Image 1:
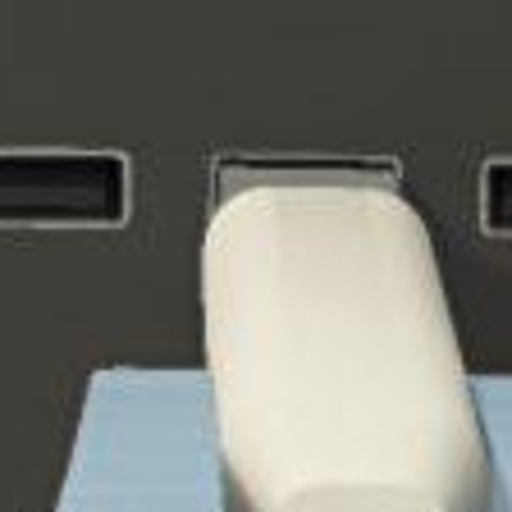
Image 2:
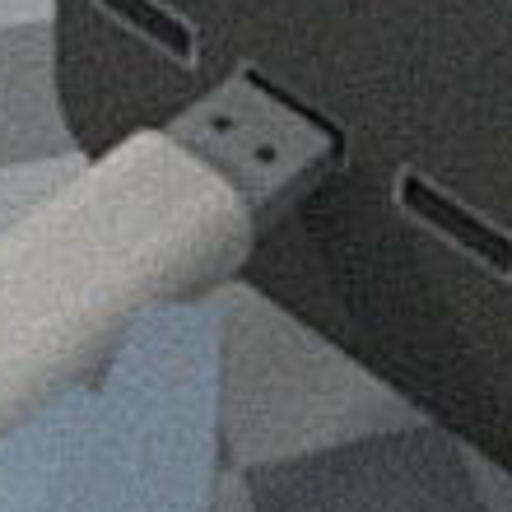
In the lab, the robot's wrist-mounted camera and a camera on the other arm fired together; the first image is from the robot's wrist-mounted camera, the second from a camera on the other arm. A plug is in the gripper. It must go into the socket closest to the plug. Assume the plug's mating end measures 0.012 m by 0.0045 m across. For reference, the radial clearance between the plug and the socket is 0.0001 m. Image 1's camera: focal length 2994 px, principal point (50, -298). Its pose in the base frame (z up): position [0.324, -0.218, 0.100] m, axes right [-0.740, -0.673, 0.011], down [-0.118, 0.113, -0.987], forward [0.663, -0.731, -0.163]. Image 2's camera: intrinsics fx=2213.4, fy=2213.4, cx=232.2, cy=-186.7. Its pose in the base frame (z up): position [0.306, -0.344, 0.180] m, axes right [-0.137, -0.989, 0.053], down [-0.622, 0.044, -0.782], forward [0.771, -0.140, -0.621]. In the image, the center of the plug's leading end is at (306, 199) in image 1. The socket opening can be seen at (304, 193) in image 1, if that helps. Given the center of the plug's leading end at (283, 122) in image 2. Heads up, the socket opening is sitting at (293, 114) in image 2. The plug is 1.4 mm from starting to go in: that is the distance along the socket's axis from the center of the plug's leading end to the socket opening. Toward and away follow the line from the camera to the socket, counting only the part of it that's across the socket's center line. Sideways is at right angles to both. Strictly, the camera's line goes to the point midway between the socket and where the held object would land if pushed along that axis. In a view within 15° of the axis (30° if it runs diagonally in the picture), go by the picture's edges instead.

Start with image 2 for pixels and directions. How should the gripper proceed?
It's lined up and straight, so slide it straight in.
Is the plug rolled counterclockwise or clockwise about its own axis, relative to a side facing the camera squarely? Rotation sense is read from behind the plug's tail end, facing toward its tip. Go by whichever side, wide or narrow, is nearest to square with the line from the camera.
Counterclockwise
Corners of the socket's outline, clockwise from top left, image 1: (216, 158), (395, 161), (393, 228), (214, 224)
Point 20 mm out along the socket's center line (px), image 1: (324, 297)
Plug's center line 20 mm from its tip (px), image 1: (323, 307)
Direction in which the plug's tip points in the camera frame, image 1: [0.03, -0.17, 0.98]
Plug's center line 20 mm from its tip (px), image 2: (131, 246)
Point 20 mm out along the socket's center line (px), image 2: (143, 236)
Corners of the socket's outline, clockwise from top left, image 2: (244, 62), (348, 130), (343, 167), (241, 98)
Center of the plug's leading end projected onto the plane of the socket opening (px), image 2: (293, 114)
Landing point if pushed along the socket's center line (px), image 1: (304, 192)
